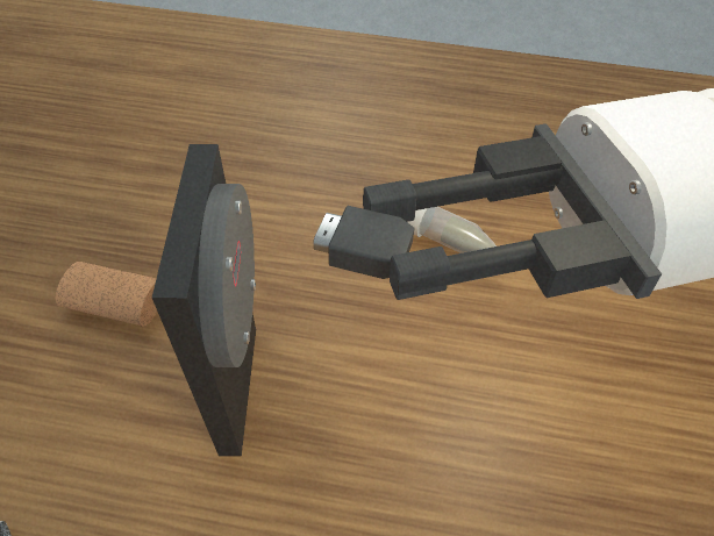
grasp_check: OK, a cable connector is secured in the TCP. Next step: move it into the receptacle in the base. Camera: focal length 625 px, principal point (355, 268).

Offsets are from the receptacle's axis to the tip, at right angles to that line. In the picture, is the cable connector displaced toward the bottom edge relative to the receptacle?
No
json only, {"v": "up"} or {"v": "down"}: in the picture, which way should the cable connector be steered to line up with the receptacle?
{"v": "down"}
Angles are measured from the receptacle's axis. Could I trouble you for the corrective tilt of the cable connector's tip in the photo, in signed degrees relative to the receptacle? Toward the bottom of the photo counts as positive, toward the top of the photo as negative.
+13°
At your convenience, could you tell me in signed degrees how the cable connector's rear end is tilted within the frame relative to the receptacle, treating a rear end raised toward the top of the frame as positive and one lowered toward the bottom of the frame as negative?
-13°
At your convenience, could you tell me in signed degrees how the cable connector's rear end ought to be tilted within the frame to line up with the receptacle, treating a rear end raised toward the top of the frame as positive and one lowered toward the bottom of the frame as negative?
+13°
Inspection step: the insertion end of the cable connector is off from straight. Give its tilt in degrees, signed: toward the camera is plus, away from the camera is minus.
-11°
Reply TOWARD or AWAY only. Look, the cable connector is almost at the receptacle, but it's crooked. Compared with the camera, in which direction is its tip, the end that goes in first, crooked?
AWAY
